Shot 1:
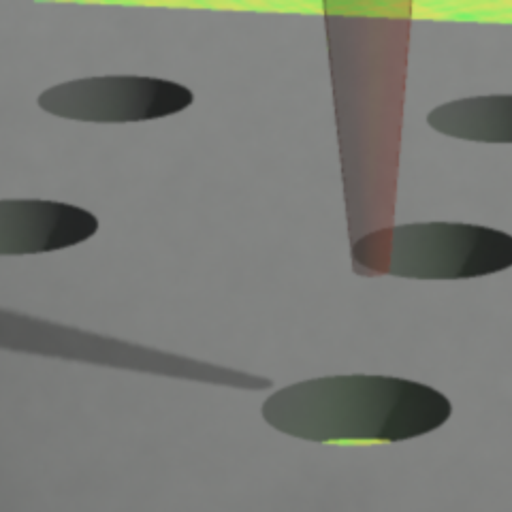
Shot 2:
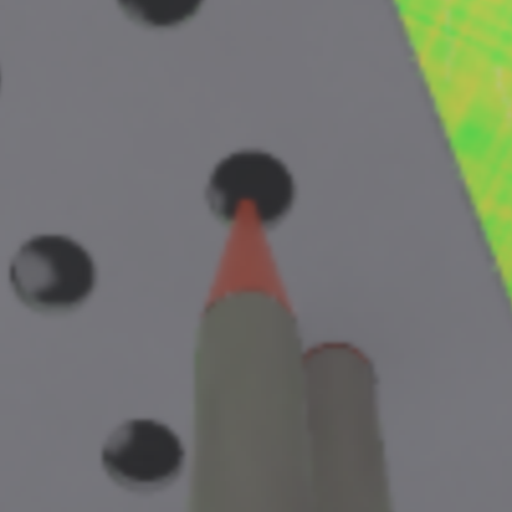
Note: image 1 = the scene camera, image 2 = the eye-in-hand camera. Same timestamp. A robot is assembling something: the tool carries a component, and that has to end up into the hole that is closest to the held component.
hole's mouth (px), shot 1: [356, 409]
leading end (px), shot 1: [371, 270]
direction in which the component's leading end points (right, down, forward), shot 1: [0.00, 0.91, 0.41]
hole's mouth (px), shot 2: [251, 192]
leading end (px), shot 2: [246, 206]
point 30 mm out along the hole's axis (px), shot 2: [250, 288]
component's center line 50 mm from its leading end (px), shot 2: [249, 393]
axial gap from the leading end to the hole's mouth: 7.0 mm
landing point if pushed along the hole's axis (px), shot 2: [246, 187]
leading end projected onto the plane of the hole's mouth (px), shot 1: [372, 408]
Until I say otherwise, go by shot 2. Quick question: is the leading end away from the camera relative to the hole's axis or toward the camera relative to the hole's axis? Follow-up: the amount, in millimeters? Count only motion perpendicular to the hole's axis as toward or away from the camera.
toward, 0.6 mm
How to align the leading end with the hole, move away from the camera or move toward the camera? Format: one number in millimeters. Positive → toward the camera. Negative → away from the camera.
-0.6
